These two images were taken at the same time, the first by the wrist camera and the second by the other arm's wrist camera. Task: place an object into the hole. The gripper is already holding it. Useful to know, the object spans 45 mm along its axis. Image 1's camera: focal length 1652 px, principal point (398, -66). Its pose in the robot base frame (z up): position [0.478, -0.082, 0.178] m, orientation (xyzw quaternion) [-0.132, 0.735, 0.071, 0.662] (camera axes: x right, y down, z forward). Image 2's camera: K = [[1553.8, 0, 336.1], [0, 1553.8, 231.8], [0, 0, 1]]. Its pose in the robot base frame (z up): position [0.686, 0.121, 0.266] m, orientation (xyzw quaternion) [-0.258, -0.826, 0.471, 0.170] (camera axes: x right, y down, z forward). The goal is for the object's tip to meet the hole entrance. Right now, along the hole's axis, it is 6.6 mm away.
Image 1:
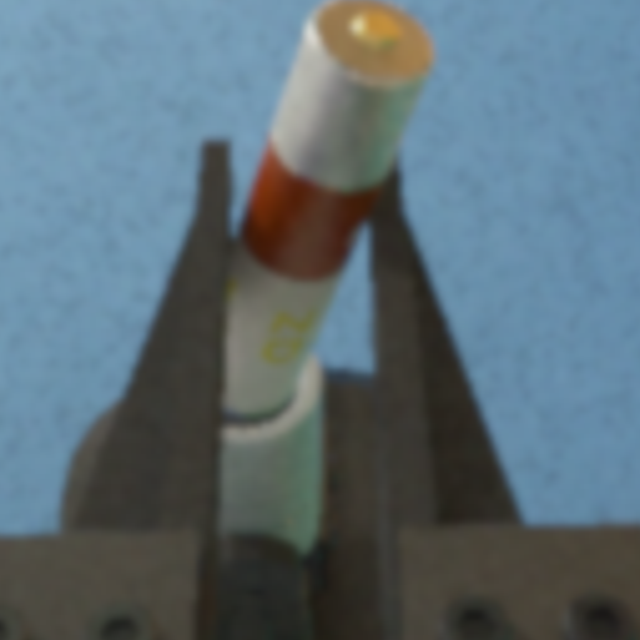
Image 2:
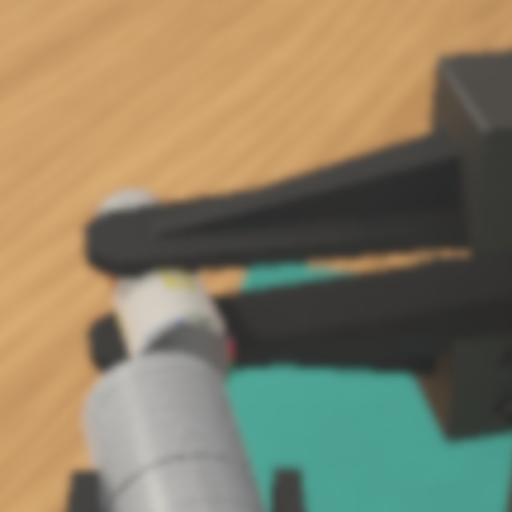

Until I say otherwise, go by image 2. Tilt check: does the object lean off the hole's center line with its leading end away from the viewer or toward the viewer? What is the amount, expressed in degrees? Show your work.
Leading end at (186, 364)
20 mm back along its center line: (158, 294)
If it were straight, that would be at (153, 256)
The difference has a component of 34.3 px away from the viewer
At about 6.75 px/mm, that's 34.3 / 6.75 = 5.1 mm
Its rear end leans asin(5.1 / 20) = 15° that way, so its leading end points toward the viewer
Final answer: Toward, 15 degrees

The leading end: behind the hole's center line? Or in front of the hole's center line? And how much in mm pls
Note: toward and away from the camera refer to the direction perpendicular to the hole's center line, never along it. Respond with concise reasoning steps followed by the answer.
Image 2: leading end at (186, 364), hole at (156, 410)
Image 1: leading end at (243, 372), hole at (244, 378)
Let g be the gap along the axis, d the offset away from image 2's camera, and s the offset to the right in image 2
s ≈ 4.3 mm
In image 2 it looks 3.8 mm out along the axis: 0.67 g - 0.74 d + 0.01 s = 3.8
In image 1 it looks -0.1 mm across the axis (right is positive): 0.97 d - 0.25 s = -0.1
Solving: g = 6.7 mm, d = 1.0 mm
Final answer: Behind, 1.0 mm

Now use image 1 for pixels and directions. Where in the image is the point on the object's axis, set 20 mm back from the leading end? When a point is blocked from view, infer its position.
(297, 234)

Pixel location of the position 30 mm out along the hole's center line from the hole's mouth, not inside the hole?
(238, 162)

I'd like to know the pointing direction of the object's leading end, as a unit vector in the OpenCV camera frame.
[-0.29, 0.76, 0.58]

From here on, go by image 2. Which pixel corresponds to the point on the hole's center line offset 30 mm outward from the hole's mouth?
(111, 243)

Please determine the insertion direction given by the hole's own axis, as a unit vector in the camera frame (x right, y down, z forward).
[0.27, 0.56, -0.78]

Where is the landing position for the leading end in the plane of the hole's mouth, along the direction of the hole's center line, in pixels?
(199, 405)

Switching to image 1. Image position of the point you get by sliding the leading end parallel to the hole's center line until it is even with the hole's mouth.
(244, 415)
